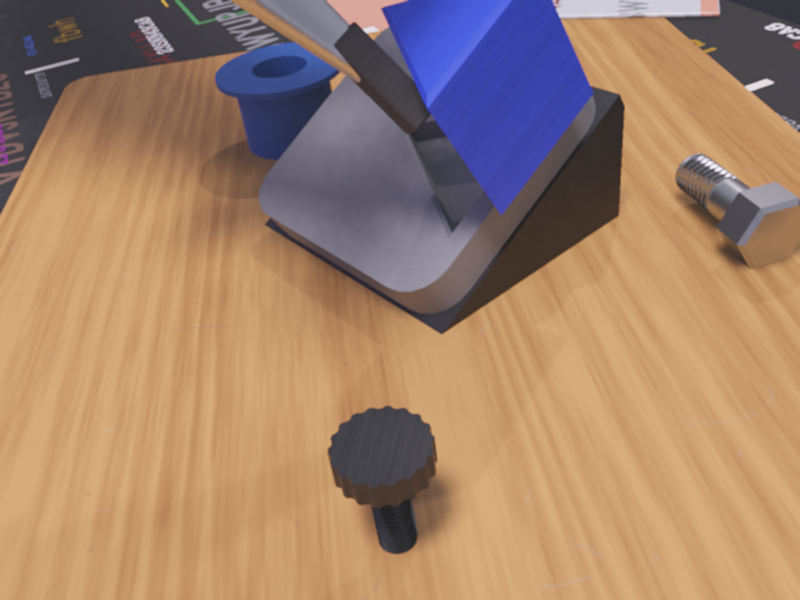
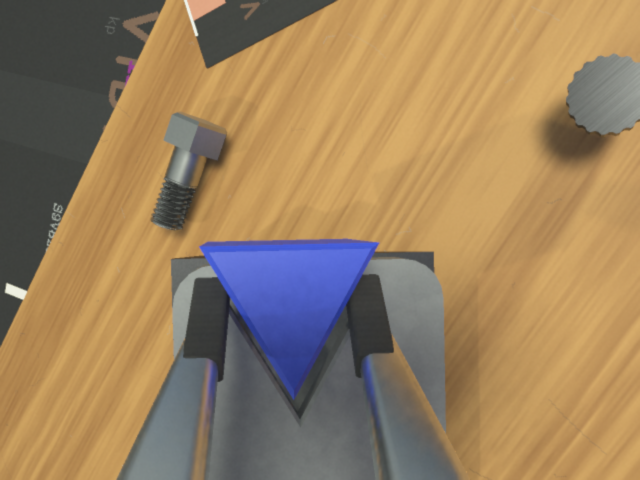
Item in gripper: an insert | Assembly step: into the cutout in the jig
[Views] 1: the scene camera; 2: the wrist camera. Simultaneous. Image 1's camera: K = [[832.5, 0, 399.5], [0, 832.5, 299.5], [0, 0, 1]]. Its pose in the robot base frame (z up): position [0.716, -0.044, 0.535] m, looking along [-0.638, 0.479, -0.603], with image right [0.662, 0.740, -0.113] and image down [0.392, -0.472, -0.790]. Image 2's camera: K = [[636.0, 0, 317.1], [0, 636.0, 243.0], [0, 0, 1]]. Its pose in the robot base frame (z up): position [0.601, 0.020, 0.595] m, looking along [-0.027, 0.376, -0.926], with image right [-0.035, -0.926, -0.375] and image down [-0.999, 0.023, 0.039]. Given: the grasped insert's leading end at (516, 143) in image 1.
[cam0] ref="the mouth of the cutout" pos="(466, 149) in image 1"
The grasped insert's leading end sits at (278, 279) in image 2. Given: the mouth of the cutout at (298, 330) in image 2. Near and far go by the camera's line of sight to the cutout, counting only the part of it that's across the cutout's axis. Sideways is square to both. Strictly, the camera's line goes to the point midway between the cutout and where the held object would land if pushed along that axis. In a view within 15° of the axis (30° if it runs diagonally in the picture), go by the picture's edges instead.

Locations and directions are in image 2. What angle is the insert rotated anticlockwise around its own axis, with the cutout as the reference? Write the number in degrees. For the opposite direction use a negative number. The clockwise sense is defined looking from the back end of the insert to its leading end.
0
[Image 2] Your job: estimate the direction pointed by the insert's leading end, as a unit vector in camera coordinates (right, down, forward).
[-0.13, -0.03, 0.99]
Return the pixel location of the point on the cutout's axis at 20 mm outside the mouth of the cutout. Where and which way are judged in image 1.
(433, 100)
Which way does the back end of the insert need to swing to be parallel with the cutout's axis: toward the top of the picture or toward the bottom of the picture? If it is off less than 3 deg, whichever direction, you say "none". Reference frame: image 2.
none
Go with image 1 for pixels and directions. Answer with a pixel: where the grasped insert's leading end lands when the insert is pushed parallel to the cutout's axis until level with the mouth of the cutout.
(519, 149)
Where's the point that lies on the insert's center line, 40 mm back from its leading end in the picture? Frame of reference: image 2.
(291, 295)
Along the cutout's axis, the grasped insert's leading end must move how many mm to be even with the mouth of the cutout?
2.4 mm
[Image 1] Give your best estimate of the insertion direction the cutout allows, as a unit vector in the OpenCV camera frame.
[0.46, 0.46, 0.76]
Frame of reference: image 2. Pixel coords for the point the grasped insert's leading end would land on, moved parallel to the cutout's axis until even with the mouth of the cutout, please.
(278, 279)
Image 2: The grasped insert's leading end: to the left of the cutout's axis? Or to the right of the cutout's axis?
left
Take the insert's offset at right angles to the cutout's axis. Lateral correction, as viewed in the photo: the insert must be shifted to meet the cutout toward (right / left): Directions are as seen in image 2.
Right
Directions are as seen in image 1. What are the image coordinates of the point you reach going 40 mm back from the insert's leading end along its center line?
(449, 32)
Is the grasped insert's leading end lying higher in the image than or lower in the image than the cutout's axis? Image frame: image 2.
higher
